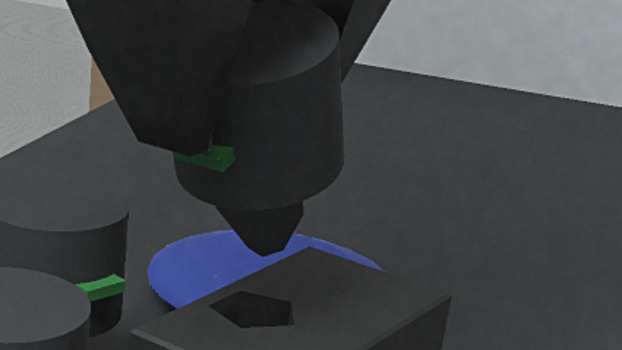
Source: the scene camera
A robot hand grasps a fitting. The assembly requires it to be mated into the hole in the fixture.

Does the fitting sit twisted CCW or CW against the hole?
It sits twisted 2.9° CCW.
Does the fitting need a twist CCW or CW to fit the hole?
It needs a 2.9° twist CW.
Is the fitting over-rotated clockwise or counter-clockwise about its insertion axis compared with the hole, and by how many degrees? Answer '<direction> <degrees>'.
counter-clockwise 2.9
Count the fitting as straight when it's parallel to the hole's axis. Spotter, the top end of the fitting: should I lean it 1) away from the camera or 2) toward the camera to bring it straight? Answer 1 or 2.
1
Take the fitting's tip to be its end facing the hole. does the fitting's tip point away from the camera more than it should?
yes
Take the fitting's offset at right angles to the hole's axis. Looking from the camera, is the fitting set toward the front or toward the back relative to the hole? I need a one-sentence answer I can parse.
It is set toward the back.
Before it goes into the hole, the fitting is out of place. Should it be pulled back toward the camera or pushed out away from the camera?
Pulled back
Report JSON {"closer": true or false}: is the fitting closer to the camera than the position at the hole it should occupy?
{"closer": false}
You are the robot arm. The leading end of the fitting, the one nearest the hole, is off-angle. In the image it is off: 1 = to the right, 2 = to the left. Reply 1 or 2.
1
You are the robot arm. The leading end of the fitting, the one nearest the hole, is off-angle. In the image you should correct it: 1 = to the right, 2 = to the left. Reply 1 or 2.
2
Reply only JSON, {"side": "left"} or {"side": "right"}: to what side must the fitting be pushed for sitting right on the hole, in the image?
{"side": "left"}
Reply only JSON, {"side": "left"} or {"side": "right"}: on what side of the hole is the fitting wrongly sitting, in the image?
{"side": "right"}
